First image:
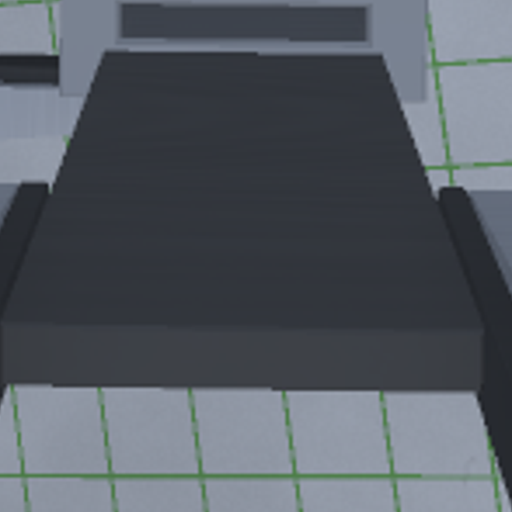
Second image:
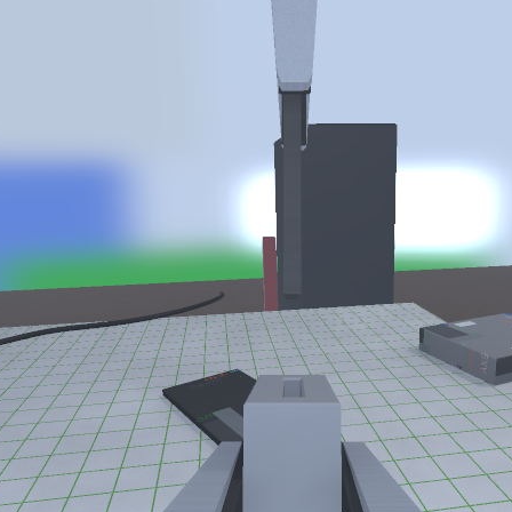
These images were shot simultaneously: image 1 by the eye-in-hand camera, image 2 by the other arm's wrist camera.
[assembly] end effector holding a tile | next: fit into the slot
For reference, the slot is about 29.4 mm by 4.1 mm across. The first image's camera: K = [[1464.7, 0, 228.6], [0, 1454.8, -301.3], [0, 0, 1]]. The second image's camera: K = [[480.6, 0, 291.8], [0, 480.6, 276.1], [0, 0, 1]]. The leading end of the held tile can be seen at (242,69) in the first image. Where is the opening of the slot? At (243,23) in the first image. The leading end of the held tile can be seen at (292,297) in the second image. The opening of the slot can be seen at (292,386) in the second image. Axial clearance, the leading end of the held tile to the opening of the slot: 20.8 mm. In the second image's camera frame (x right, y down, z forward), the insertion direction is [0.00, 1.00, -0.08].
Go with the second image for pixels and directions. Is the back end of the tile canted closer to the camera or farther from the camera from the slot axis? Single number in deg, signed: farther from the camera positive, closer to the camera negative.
0
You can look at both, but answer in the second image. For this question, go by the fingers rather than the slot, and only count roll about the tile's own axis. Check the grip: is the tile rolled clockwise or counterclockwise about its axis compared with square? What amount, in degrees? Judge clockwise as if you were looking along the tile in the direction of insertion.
0 deg
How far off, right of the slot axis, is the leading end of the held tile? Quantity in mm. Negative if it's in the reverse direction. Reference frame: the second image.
0.0
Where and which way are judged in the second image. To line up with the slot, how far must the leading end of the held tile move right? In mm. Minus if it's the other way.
0.0
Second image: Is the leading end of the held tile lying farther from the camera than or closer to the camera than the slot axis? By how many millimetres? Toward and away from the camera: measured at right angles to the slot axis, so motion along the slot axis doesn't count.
0.0 mm
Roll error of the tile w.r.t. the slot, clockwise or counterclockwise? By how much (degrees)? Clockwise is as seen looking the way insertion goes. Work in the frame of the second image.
0 deg
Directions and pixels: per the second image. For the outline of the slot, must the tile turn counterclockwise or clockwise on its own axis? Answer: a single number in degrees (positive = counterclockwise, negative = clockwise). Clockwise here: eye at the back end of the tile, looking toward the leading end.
0
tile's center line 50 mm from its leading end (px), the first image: (242,257)
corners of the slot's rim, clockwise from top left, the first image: (119,4), (367,8), (367,42), (119,39)
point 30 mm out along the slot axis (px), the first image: (242,94)
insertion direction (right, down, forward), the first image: [0.01, -0.01, 1.00]
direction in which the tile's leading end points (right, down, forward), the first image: [0.01, -0.01, 1.00]
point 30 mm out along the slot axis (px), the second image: (292,258)
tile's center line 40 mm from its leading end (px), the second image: (292,133)
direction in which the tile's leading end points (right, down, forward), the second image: [0.00, 1.00, -0.08]
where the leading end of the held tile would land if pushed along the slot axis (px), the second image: (292,386)
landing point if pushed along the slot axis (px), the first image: (243,23)
